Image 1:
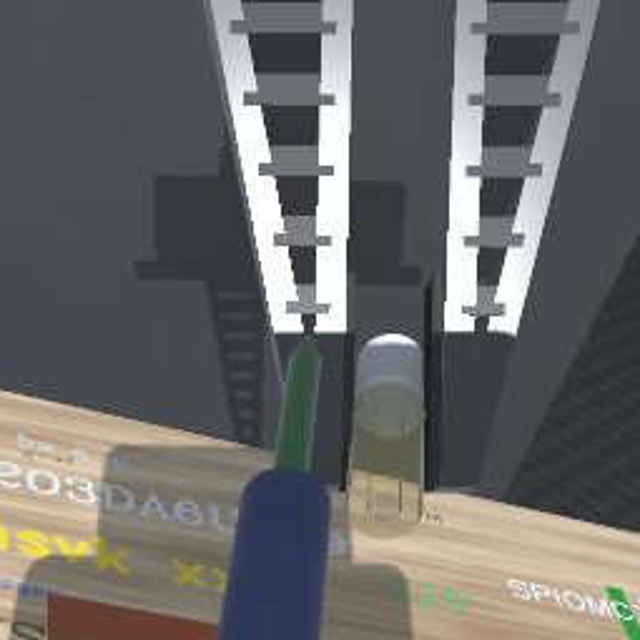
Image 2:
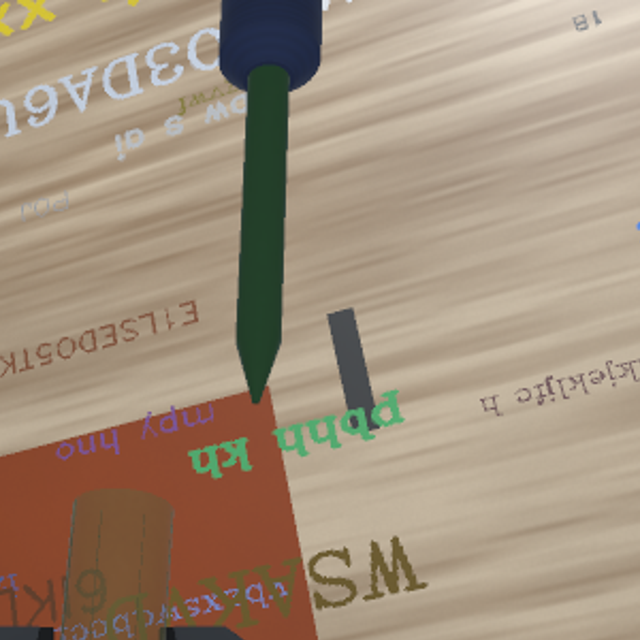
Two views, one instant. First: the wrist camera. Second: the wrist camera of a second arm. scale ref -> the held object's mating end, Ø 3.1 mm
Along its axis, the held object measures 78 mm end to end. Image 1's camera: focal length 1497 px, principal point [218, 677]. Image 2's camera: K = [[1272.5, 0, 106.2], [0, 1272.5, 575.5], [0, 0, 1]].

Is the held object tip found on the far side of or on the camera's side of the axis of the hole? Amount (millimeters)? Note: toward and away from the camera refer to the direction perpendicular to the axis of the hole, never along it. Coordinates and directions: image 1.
18.8 mm to the camera's side
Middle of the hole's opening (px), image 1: [384, 507]
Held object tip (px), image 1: [308, 337]
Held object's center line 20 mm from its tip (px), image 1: [293, 450]
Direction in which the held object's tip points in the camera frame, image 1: [0.11, -0.65, 0.75]
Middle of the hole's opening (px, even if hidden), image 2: [123, 508]
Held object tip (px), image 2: [255, 403]
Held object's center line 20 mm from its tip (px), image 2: [265, 154]
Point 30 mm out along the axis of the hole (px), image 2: [149, 195]
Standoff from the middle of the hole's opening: 0.2 mm
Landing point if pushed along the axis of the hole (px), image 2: [255, 405]
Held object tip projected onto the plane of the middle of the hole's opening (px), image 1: [308, 336]

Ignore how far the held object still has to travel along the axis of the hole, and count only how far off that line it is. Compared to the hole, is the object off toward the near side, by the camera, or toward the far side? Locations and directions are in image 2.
Toward the near side, 18.8 mm.
